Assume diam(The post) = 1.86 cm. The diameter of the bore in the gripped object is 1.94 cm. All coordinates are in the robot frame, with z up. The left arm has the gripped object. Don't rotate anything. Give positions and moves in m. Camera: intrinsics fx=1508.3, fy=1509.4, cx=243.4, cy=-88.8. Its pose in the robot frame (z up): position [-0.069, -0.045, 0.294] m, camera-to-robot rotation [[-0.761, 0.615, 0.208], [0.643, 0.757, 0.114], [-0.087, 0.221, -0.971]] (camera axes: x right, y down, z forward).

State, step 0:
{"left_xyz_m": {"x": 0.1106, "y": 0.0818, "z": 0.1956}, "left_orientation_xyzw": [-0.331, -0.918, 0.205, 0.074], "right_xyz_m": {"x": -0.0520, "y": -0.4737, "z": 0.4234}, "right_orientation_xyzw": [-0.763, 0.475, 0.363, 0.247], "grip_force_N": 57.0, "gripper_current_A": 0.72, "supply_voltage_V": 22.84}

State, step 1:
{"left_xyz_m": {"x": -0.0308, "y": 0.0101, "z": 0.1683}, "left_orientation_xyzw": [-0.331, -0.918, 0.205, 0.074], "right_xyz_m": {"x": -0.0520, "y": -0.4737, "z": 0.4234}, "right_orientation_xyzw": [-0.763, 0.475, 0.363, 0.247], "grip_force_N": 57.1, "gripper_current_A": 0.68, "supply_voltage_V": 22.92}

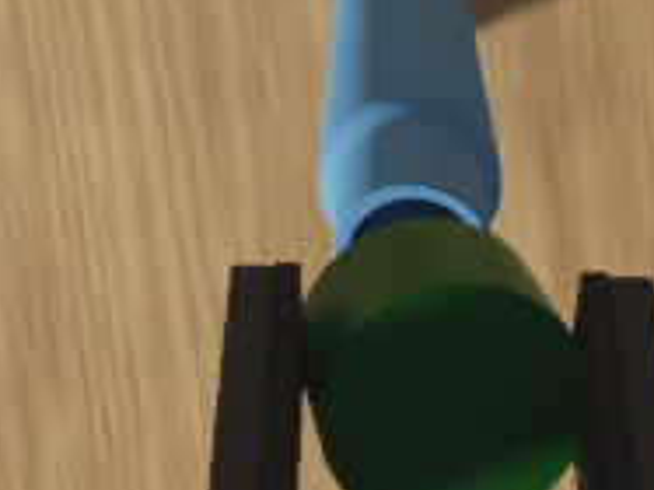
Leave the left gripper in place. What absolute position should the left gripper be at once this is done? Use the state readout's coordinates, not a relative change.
{"x": -0.0308, "y": 0.0101, "z": 0.1683}
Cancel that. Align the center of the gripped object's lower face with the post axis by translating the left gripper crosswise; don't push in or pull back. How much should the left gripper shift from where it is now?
{"x": 0.0045, "y": 0.0055, "z": 0.0000}
